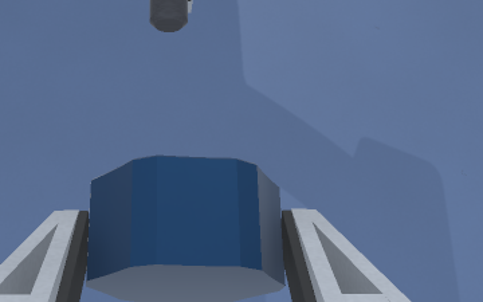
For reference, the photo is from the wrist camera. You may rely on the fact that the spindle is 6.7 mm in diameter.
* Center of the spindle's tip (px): (168, 25)
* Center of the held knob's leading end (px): (184, 186)
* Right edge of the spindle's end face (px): (182, 25)
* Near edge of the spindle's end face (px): (168, 18)
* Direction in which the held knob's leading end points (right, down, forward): [0.00, -0.90, 0.44]
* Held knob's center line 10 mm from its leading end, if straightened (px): (185, 247)
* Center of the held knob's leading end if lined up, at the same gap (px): (168, 180)
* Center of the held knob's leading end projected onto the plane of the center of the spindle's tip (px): (183, 33)

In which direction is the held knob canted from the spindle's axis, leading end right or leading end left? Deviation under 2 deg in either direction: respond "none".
none

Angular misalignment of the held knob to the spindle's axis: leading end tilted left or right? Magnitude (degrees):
0 deg

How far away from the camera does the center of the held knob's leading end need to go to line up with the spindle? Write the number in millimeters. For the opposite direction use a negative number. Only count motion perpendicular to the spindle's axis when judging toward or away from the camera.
-2.8

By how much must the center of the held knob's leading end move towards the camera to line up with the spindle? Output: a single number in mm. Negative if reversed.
2.8
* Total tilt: 0 deg
